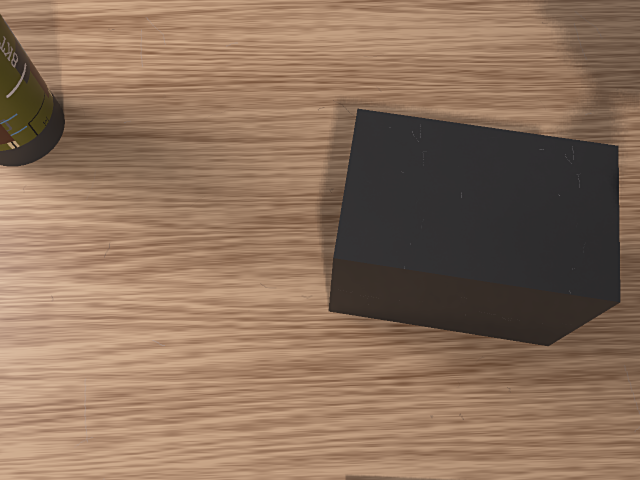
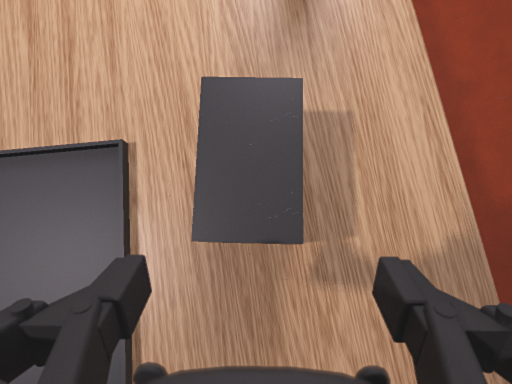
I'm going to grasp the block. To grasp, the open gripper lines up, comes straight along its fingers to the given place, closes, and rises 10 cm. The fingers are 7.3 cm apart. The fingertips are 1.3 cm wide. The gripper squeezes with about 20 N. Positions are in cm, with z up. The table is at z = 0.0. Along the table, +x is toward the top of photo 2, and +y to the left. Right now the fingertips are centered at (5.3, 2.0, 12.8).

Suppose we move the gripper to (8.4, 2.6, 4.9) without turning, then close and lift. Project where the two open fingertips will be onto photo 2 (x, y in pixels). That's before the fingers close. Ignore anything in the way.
(189, 208) and (311, 208)

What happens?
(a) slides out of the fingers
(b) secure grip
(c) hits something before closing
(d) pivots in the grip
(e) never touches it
b
